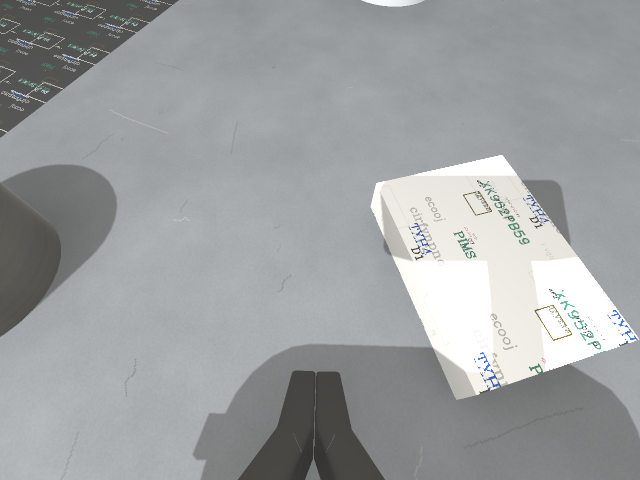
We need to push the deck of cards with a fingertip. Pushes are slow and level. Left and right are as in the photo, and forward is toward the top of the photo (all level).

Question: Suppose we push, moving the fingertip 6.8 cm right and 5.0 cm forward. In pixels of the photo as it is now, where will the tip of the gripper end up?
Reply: (487, 252)

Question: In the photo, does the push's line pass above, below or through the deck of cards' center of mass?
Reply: Through it

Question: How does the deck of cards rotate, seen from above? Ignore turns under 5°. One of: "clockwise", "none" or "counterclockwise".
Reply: none
